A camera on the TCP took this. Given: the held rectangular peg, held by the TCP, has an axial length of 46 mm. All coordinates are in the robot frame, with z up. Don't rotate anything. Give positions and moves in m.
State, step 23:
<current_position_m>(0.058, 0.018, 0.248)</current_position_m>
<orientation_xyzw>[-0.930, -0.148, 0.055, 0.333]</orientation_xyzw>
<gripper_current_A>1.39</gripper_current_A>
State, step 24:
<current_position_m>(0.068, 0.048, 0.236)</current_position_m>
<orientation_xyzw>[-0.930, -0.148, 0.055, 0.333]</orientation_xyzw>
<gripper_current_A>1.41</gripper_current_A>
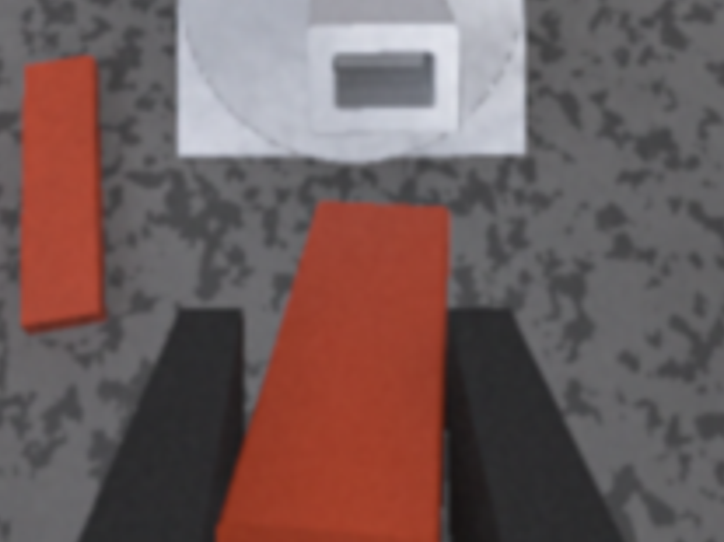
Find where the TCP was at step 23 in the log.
(0.058, 0.018, 0.248)
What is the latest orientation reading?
[-0.930, -0.148, 0.055, 0.333]
